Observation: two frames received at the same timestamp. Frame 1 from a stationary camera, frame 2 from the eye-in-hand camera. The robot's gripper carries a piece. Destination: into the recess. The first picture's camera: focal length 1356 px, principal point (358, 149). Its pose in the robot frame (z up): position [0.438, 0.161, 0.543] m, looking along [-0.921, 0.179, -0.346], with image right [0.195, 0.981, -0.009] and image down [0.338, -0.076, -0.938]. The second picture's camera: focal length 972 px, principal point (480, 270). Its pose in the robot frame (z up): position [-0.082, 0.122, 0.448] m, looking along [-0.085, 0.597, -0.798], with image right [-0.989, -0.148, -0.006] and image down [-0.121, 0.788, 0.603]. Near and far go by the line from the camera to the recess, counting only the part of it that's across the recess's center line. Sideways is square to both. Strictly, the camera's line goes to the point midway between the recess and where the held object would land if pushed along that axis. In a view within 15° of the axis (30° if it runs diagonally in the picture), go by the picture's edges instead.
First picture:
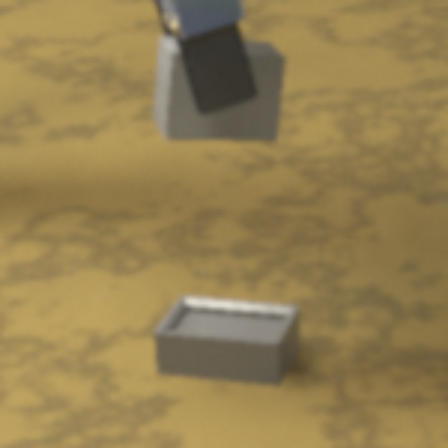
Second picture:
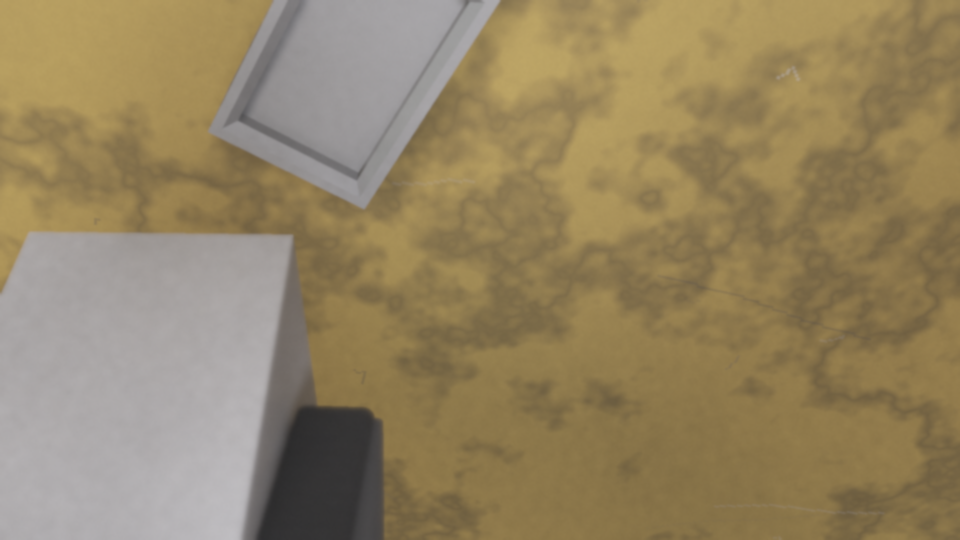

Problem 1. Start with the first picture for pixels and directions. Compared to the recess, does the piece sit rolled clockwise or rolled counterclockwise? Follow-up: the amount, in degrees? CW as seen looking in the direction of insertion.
30 degrees counterclockwise
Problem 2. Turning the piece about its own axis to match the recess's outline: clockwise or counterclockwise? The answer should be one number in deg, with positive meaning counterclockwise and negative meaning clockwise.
-30
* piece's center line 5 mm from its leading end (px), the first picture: (215, 119)
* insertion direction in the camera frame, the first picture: [0.01, 0.94, 0.35]
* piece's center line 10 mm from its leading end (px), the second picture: (184, 443)
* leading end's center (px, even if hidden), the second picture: (201, 370)
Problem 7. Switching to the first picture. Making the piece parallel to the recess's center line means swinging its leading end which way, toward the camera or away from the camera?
away
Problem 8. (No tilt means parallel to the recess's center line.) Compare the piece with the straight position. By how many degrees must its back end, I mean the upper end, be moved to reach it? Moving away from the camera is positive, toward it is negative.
-3°
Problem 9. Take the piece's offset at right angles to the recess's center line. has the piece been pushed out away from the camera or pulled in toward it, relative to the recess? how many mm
pulled in toward the camera, 7.2 mm
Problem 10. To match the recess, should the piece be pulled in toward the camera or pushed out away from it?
Pushed out
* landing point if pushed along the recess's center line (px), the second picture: (310, 52)
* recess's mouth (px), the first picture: (227, 319)
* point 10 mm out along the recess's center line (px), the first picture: (226, 297)
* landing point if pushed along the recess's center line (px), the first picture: (224, 327)
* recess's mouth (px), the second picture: (347, 68)
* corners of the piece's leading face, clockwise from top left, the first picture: (154, 121), (260, 124), (275, 142), (166, 139)
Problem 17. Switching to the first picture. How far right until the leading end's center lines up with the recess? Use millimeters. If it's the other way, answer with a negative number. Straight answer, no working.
1.6
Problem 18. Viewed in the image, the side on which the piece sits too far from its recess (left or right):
Left
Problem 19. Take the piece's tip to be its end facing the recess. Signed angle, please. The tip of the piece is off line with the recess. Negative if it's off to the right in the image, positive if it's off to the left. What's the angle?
8°
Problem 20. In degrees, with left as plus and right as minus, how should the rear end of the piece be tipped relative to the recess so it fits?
+8°
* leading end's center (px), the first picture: (214, 131)
